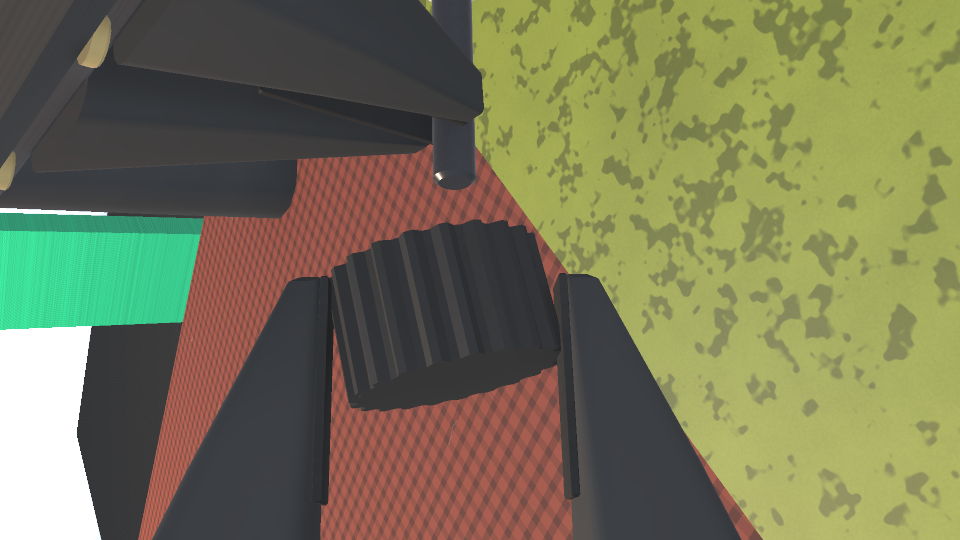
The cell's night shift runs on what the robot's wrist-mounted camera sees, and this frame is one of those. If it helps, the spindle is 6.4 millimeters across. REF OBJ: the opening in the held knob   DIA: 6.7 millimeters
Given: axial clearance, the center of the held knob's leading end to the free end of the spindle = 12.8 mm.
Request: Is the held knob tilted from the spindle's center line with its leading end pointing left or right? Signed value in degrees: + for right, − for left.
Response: -12
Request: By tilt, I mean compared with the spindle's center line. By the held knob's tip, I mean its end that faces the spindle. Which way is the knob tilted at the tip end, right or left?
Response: Left
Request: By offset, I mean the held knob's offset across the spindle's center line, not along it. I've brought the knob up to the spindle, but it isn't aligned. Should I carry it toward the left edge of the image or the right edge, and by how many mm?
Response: The right edge, 3.4 mm
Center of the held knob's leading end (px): (432, 264)
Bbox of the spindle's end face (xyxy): [438, 176, 471, 189]
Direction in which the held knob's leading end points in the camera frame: [-0.23, -0.93, 0.30]
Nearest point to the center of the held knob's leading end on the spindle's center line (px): (455, 264)
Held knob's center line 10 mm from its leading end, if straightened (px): (432, 332)
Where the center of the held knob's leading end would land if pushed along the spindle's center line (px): (431, 182)
